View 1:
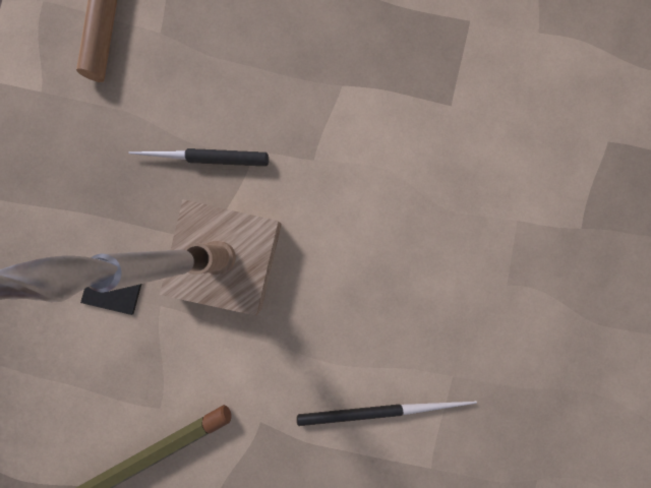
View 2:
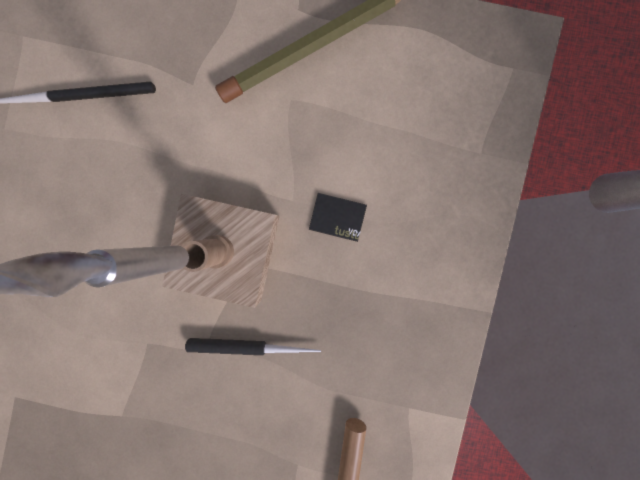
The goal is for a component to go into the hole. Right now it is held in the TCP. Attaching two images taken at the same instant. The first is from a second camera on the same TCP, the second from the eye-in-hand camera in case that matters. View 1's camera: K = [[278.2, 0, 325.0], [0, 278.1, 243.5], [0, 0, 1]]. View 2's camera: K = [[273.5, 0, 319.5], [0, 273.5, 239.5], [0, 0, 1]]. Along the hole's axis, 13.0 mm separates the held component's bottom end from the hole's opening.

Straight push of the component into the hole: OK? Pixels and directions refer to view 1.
No. Shift the component 1 mm toward the top of the picture. Then guide it straight in.
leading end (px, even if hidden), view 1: (182, 261)
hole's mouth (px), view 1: (196, 258)
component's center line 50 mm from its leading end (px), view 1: (76, 276)
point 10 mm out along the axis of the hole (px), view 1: (186, 259)
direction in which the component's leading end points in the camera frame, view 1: [-0.01, -0.01, 1.00]
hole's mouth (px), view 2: (192, 256)
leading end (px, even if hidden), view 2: (177, 257)
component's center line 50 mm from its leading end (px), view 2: (71, 272)
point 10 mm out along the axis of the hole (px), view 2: (181, 258)
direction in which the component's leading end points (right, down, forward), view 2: [-0.01, -0.01, 1.00]
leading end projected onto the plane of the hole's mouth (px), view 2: (192, 254)
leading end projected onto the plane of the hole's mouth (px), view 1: (196, 260)

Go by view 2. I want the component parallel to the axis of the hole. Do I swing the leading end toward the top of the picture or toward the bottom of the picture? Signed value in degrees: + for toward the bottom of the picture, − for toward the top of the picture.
-2
